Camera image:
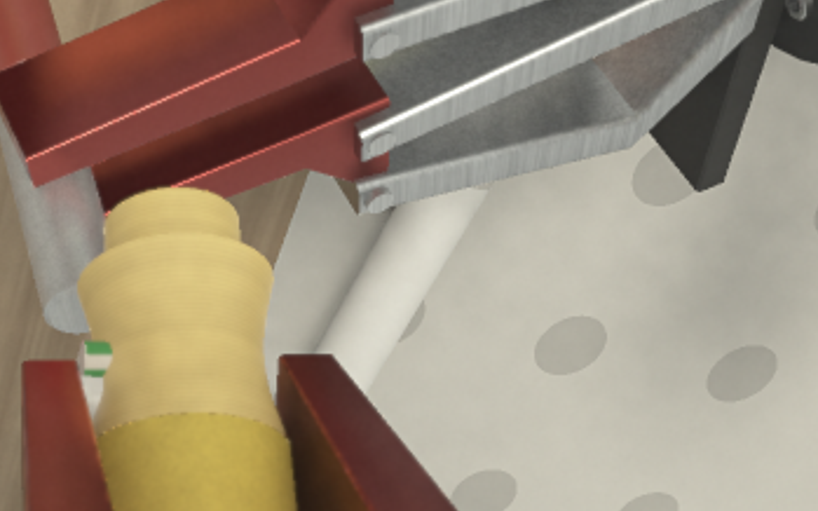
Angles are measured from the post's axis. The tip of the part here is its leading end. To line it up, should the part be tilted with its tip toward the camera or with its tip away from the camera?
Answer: Tilt it 3° with its tip away from the camera.
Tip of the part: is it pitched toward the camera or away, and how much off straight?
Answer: Toward, 3°
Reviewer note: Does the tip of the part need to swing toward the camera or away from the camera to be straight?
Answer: The tip needs to swing 3° away from the camera.
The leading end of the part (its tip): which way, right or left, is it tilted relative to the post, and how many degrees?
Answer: Right, 12°
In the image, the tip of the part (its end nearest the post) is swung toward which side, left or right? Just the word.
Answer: right
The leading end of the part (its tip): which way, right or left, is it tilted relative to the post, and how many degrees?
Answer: Right, 12°
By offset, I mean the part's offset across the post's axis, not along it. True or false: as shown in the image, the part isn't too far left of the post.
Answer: True
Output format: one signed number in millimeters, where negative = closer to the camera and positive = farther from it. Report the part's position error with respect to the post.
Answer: -17
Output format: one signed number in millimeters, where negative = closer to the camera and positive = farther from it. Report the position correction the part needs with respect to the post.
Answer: 17
